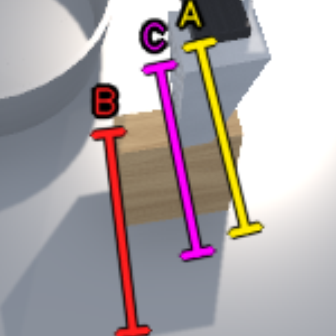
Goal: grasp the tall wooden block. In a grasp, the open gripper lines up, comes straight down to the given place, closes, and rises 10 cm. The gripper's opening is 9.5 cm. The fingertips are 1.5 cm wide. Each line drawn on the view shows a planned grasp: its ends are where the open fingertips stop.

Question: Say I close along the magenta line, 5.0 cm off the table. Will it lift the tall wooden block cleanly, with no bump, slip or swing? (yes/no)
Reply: yes
